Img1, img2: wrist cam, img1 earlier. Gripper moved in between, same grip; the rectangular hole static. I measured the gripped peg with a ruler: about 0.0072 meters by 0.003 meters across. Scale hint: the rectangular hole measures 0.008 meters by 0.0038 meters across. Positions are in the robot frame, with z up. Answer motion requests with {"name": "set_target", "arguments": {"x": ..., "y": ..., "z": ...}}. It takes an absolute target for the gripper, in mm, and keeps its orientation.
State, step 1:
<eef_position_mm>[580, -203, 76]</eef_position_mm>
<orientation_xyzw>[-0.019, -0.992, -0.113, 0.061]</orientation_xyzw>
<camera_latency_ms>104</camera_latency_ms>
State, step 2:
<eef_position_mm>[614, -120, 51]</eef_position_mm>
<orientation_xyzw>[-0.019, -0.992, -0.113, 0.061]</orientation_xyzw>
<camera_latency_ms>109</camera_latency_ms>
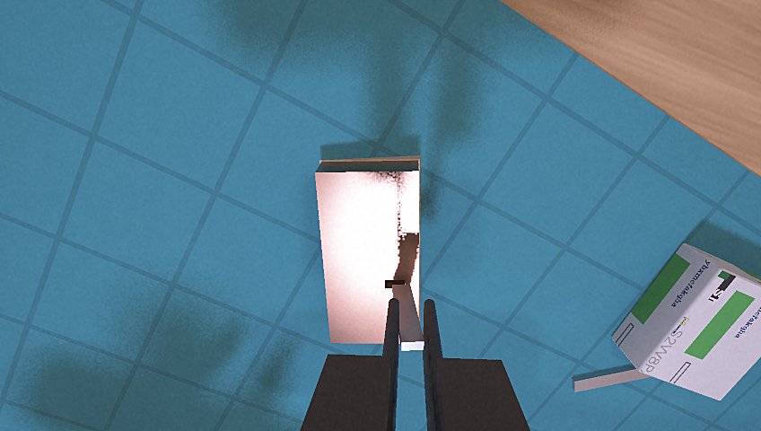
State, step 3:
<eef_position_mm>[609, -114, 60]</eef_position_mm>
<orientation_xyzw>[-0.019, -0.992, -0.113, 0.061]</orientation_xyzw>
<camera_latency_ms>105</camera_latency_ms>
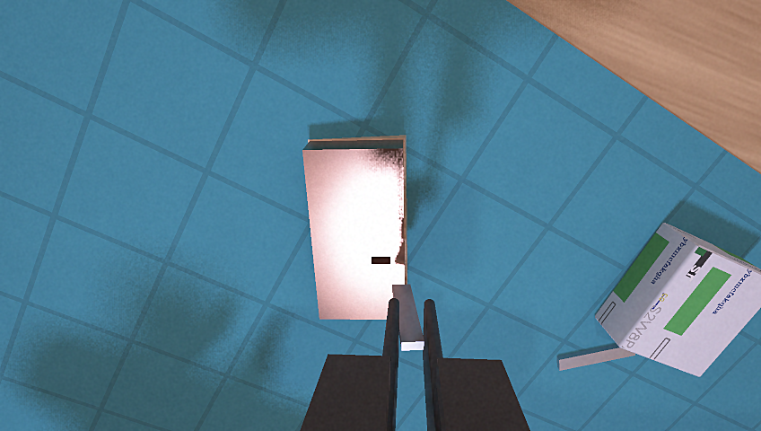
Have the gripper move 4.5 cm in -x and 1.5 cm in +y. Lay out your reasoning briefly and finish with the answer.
Now at [609, -114, 60]
Move by [-45, 15, 0]
x: 609 - 45 = 564
y: -114 + 15 = -99
z: 60 + 0 = 60
Answer: {"name": "set_target", "arguments": {"x": 564, "y": -99, "z": 60}}
